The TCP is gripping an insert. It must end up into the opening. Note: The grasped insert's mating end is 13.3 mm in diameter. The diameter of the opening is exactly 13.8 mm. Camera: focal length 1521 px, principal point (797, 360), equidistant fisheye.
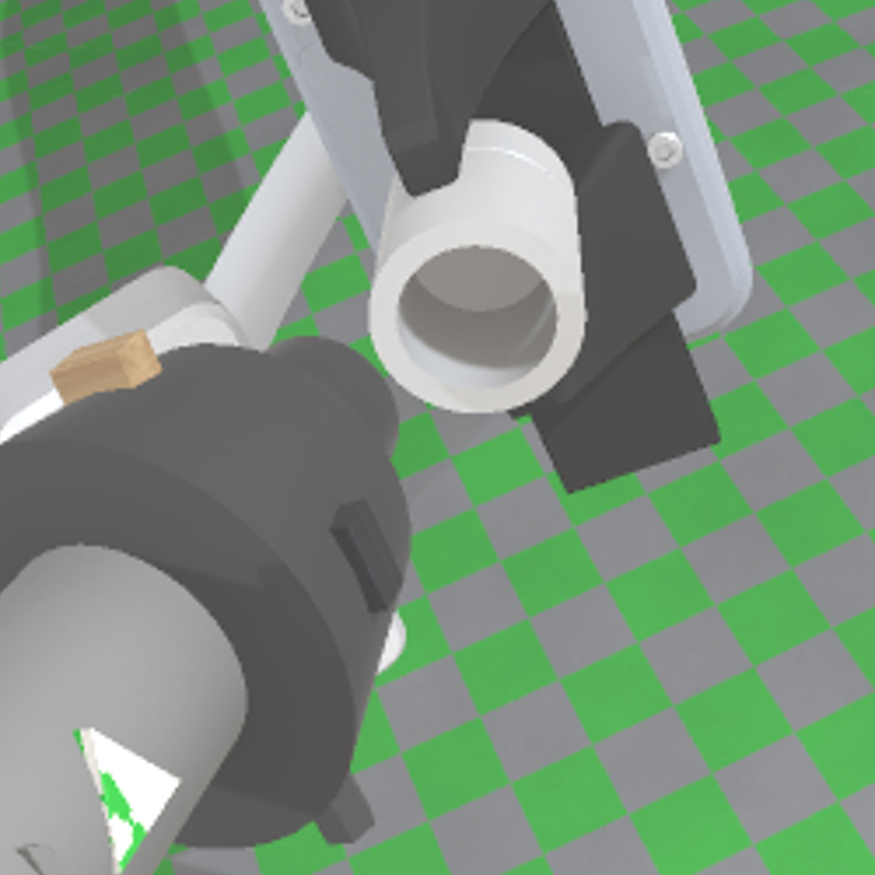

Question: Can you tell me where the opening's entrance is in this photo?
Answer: (476, 319)
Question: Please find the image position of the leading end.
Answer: (324, 408)
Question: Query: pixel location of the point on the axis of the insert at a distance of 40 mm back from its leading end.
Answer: (81, 718)
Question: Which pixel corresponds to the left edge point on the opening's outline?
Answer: (396, 309)
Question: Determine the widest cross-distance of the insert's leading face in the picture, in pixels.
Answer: 157 px
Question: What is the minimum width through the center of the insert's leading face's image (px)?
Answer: 126 px
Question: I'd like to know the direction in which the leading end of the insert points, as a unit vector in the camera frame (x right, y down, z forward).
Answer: [0.11, -0.43, 0.90]
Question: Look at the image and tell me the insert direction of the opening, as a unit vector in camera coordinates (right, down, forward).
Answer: [-0.17, -0.49, 0.86]
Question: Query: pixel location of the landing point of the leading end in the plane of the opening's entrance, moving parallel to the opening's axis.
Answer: (337, 344)
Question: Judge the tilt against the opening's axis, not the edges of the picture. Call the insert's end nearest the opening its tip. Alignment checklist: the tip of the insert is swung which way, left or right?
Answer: right
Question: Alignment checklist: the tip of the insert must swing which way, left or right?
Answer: left
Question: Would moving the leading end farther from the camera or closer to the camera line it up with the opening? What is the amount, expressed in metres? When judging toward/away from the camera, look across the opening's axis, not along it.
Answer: Closer, 0.0040 m
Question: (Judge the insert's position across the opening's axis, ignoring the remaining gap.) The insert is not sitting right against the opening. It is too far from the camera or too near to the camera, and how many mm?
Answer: Too far from the camera, by 4.0 mm.
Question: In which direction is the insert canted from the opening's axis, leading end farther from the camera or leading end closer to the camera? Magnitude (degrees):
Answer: 0°
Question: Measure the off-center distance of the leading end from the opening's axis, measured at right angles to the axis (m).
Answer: 0.0123 m
